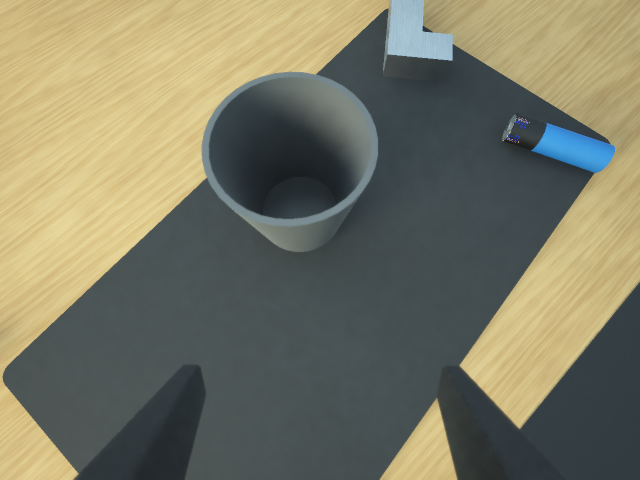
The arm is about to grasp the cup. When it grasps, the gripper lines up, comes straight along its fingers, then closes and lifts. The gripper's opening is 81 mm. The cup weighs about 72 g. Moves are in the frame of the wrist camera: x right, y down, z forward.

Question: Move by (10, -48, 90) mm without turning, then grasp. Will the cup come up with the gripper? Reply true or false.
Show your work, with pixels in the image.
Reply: Open fingertips: (269, 239) and (404, 240)
Their height above the table: 38 mm
Way in: a finger hits the cup at (265, 233).
Answer: false

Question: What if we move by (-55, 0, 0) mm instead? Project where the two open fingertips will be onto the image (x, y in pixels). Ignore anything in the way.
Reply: (44, 379) and (280, 381)

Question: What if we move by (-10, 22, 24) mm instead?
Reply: (197, 411) and (395, 412)
